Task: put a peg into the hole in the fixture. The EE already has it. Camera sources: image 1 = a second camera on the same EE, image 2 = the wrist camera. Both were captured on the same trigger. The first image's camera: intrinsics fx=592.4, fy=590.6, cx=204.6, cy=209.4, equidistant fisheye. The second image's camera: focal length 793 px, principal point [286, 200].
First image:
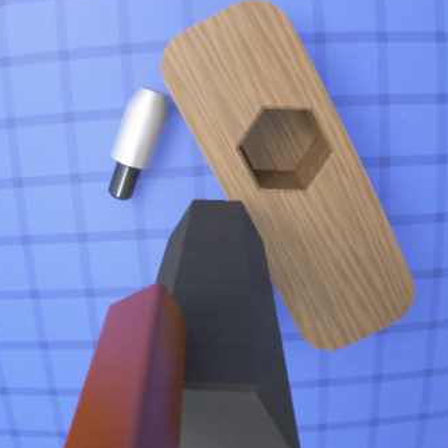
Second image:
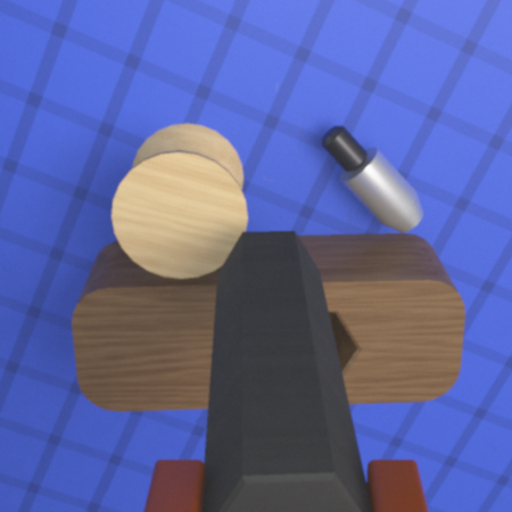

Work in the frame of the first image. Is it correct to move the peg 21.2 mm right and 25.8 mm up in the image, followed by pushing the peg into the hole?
Yes. It's already straight, so go ahead.
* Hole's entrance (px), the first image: [286, 150]
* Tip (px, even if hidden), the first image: [216, 238]
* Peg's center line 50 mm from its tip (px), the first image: [212, 307]
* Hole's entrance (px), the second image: [310, 351]
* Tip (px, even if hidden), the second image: [268, 271]
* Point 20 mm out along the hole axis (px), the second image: [316, 388]
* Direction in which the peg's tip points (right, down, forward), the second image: [-0.05, -0.33, 0.94]
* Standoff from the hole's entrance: 8.2 mm
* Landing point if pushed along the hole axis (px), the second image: [267, 259]
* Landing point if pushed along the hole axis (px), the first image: [216, 231]
